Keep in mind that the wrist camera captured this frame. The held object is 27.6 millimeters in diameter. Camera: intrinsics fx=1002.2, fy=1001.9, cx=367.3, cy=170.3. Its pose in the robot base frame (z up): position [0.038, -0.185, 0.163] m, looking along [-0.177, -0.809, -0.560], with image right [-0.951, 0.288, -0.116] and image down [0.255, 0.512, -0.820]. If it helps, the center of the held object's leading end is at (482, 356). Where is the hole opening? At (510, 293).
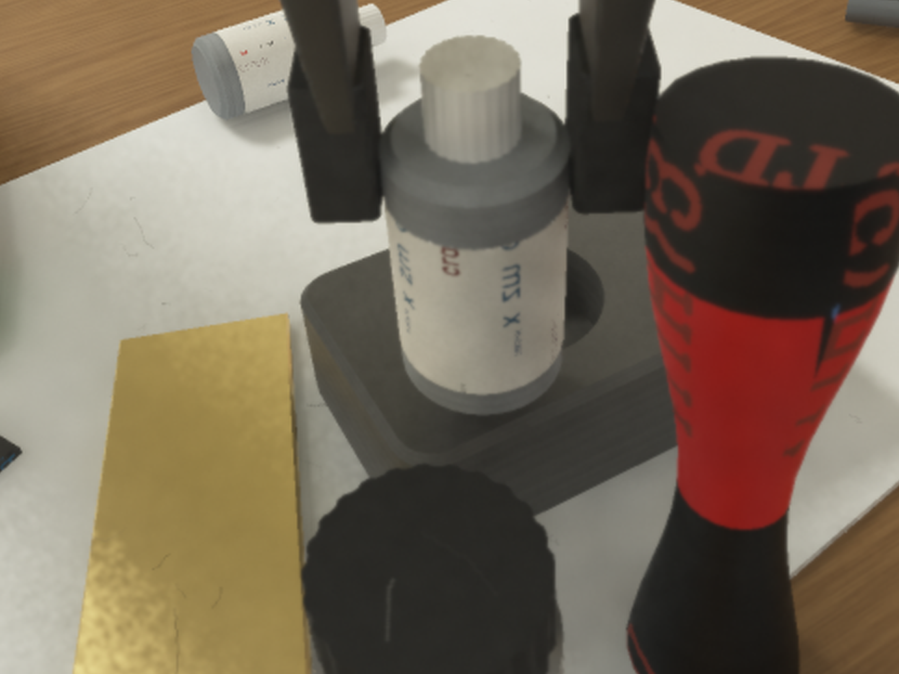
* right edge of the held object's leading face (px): (550, 354)
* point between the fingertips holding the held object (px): (474, 183)
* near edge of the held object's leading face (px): (484, 412)
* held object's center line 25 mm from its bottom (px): (477, 254)
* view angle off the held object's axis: 39°
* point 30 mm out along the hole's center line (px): (504, 171)
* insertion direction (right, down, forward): [0.12, 0.82, 0.56]
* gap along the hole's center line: 9.3 mm
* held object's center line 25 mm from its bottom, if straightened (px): (474, 244)
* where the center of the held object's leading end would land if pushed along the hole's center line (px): (484, 393)
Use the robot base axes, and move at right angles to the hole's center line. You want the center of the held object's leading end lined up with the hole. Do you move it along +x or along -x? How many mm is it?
14.8 mm -x
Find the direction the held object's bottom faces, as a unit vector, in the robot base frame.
[-0.01, -0.10, -1.00]
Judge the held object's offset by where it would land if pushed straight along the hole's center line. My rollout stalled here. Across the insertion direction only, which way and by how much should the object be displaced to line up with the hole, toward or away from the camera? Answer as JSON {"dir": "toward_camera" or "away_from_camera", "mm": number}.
{"dir": "away_from_camera", "mm": 26.3}
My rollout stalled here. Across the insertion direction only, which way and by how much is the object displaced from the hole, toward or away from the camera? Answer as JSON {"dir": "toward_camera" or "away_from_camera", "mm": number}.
{"dir": "toward_camera", "mm": 26.3}
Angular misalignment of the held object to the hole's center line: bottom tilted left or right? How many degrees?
1° left
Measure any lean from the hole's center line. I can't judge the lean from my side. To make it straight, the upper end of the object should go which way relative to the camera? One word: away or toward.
away
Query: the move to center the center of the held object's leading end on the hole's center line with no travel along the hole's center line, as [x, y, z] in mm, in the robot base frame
[-14.8, -22.5, 0.0]
